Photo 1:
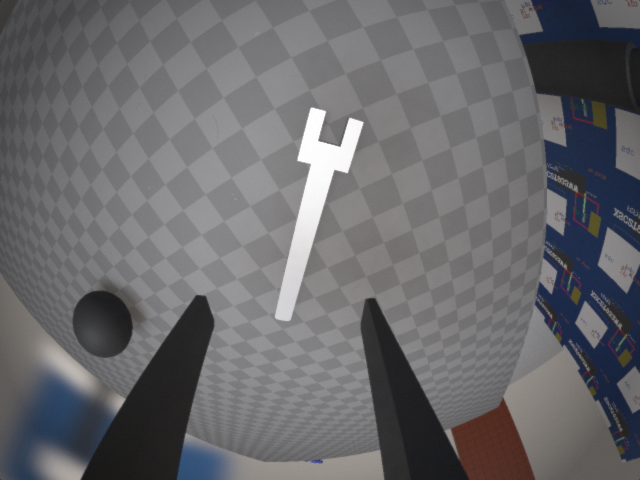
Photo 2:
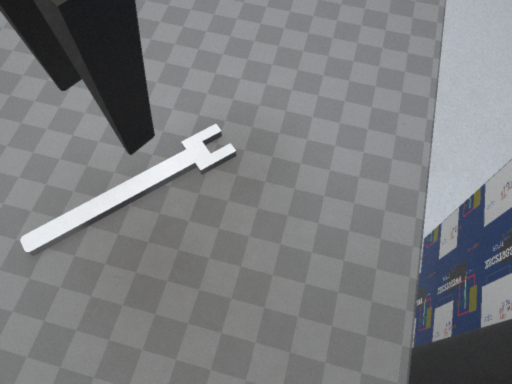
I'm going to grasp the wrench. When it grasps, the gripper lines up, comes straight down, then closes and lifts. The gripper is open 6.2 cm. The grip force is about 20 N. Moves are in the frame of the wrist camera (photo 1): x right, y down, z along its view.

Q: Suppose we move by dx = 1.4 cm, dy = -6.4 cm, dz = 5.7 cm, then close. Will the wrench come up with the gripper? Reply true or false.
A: true

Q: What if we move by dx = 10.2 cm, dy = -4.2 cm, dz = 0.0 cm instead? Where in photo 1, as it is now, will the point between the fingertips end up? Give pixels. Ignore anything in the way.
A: (507, 211)

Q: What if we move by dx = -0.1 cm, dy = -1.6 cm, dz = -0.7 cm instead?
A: (277, 273)

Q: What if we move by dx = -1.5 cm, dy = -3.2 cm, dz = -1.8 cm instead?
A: (230, 226)

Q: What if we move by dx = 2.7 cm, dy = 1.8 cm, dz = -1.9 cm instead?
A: (359, 377)
